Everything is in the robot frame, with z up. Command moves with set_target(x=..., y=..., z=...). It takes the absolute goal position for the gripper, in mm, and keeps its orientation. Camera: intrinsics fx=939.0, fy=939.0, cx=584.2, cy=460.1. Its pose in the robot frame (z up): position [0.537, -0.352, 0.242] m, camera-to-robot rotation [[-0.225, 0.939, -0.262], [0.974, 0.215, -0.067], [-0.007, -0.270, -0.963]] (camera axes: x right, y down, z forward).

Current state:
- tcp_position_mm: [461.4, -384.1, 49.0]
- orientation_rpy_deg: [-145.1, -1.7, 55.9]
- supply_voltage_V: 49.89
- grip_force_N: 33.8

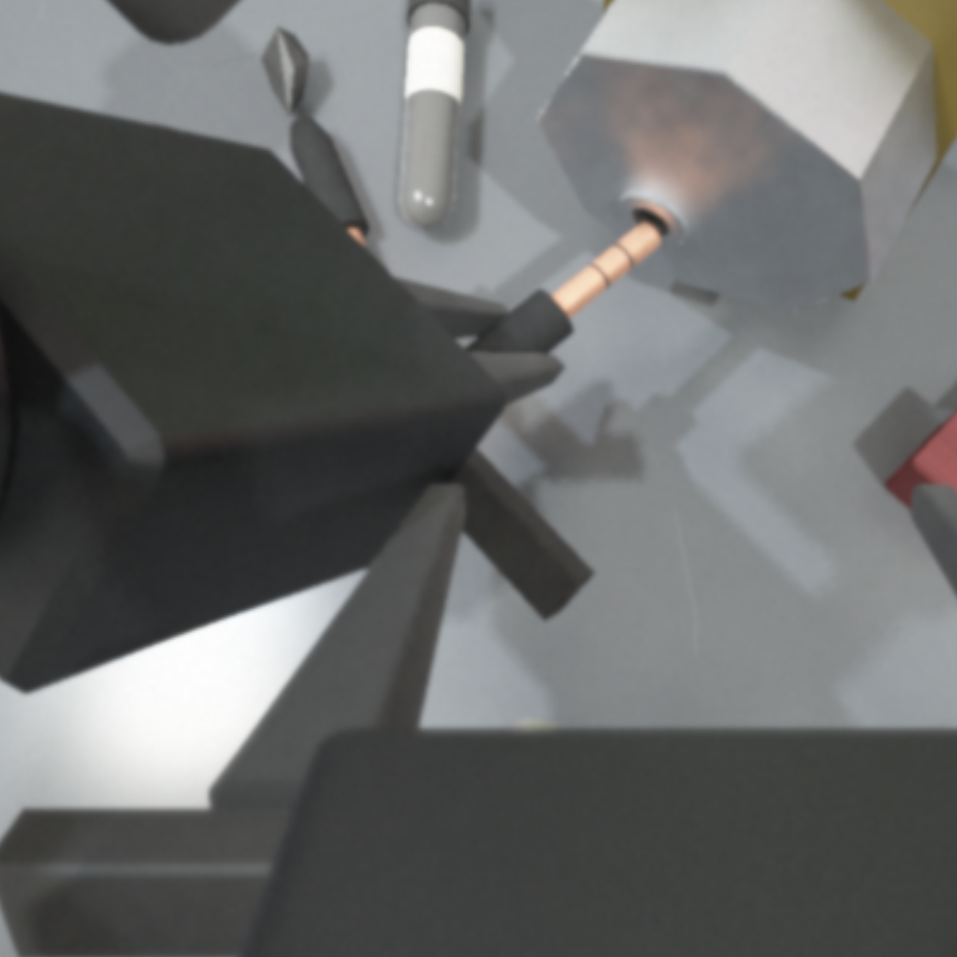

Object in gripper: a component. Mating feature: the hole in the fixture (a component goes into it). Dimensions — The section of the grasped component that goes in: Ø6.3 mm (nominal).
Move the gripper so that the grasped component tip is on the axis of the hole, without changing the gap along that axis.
set_target(x=461.1, y=-385.2, z=51.5)
